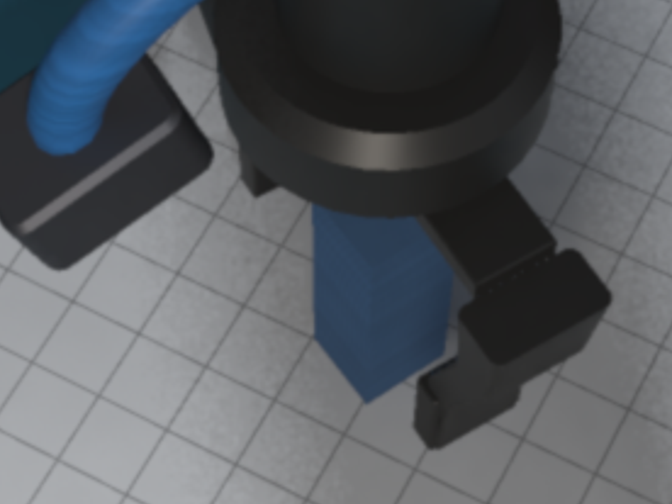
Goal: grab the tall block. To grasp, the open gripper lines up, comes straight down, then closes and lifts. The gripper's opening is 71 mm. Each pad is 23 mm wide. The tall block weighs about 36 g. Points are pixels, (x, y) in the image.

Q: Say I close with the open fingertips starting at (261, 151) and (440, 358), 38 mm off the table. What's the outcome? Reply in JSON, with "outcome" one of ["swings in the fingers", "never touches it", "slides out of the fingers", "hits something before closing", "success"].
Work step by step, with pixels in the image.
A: Way in: clear.
The fingers overlap it by 33 mm from their tips.
Width at the pads: 25 mm
Once gripped, the pads press on it head-on.
Weight: about 36 g
Center of mass: (382, 280), 5 mm horizontally from the middle of where it's gripped
The pads can hold that.
Answer: {"outcome": "success"}
